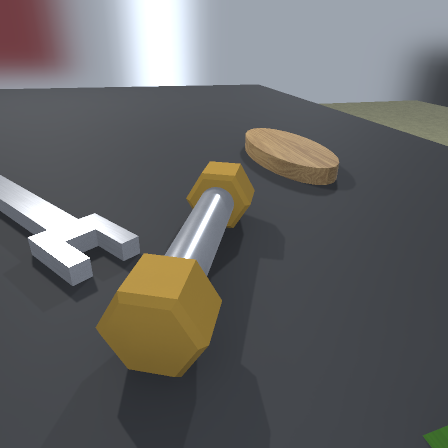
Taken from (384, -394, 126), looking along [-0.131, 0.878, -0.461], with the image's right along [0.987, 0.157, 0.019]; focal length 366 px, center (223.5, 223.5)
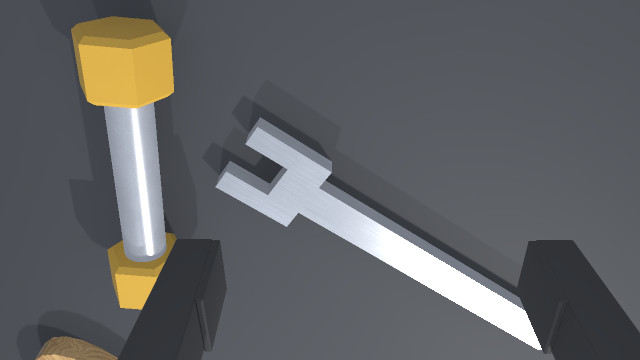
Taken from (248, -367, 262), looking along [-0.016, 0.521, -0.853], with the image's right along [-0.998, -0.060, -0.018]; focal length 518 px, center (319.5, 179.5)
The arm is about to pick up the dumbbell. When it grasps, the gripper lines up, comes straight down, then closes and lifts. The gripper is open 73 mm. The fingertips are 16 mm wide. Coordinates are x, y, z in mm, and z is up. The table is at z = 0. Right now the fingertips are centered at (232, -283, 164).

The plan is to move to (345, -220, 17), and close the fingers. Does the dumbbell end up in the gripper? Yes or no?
Yes

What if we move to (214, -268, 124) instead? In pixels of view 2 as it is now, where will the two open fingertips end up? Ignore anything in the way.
(300, 221) and (523, 221)
